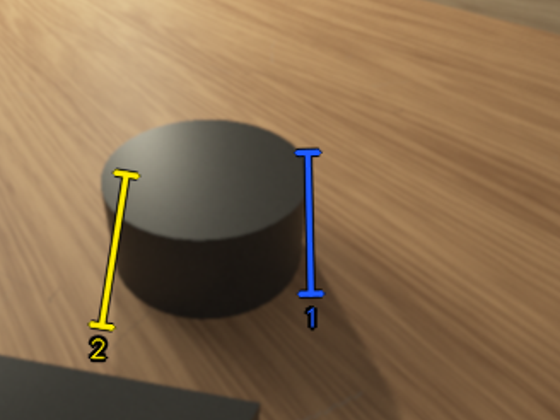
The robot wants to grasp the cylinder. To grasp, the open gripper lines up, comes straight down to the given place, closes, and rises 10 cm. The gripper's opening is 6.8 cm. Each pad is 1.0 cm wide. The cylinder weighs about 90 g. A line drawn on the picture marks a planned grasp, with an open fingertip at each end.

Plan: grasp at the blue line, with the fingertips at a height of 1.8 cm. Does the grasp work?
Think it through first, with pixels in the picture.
Open fingertips: (311, 293) and (307, 152)
Way in: clear.
The fingers overlap it by 1.3 cm from their tips.
They meet a corner or a slope.
That's too steep for friction to hold.
Answer: No
